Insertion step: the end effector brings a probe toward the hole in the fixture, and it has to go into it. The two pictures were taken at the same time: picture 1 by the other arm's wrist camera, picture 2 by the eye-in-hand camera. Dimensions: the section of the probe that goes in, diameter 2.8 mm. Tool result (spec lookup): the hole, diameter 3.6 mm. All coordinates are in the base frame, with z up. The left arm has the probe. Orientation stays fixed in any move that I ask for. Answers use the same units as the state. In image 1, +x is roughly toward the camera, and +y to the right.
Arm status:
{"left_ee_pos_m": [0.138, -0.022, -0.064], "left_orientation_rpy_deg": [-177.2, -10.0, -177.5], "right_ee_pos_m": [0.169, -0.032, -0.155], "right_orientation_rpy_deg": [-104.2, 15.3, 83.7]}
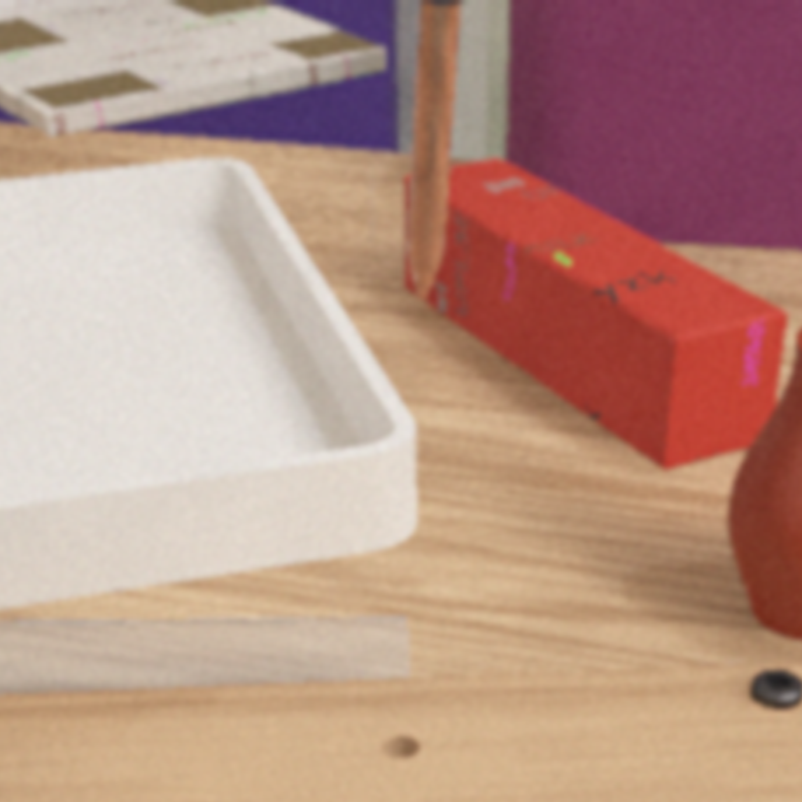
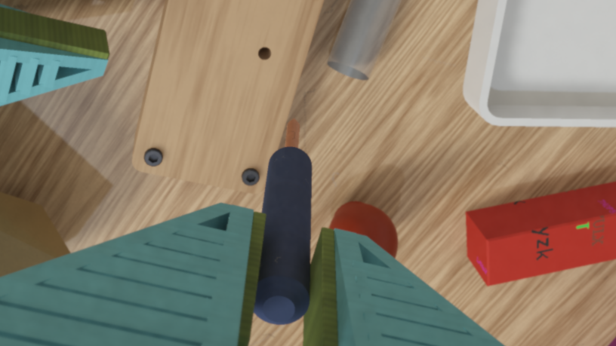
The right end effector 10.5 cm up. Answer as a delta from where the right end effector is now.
[0.000, 0.000, 0.105]
